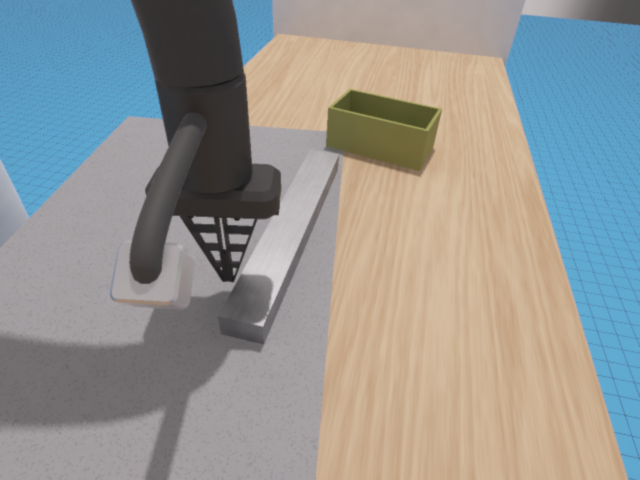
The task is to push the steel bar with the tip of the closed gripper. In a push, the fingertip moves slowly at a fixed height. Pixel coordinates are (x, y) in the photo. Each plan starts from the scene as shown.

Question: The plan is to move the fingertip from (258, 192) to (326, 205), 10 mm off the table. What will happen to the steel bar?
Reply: It slides, and turns clockwise by about 20° (seen from above).

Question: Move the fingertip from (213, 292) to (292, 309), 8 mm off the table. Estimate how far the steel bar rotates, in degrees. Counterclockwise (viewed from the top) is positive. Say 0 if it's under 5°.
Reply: 20

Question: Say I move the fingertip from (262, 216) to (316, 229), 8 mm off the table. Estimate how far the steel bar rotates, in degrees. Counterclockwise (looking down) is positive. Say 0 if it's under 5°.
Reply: -20
